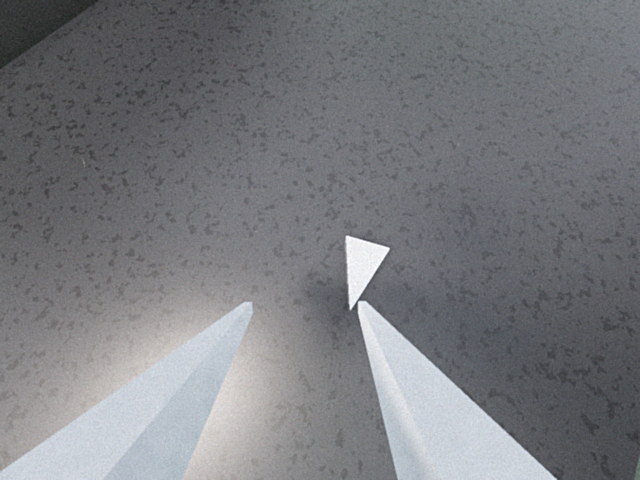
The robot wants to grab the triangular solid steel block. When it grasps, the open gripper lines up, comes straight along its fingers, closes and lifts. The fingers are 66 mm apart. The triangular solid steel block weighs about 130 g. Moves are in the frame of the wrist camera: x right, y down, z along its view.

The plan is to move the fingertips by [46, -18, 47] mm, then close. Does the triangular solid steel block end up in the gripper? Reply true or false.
false

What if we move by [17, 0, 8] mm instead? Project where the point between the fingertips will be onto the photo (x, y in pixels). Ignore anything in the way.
[331, 303]

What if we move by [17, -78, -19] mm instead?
[334, 172]
